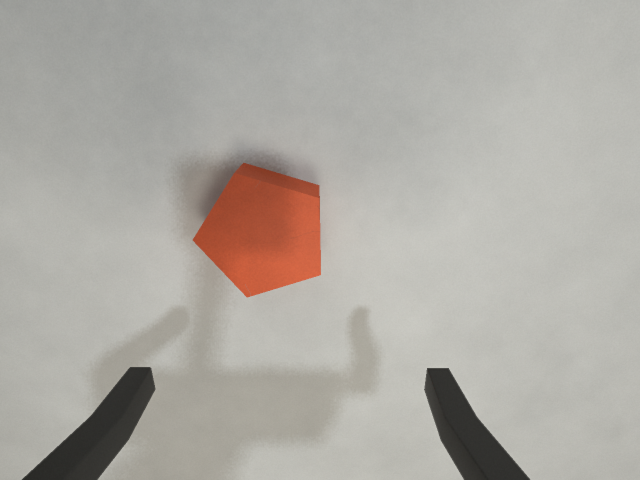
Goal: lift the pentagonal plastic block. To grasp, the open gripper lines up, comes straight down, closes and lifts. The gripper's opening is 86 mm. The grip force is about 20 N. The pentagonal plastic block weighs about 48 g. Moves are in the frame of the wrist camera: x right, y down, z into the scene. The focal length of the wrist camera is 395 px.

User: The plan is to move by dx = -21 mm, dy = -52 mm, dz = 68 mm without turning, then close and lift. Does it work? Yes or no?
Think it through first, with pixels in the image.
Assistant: Open fingertips: (168, 223) and (344, 223)
Their height above the table: 7 mm
Way in: clear.
The fingers overlap it by 15 mm from their tips.
Width at the pads: 58 mm
Once gripped, the pads press on it head-on.
Weight: about 48 g
Center of mass: (265, 230), 4 mm horizontally from the middle of where it's gripped
The pads can hold that.
Answer: Yes
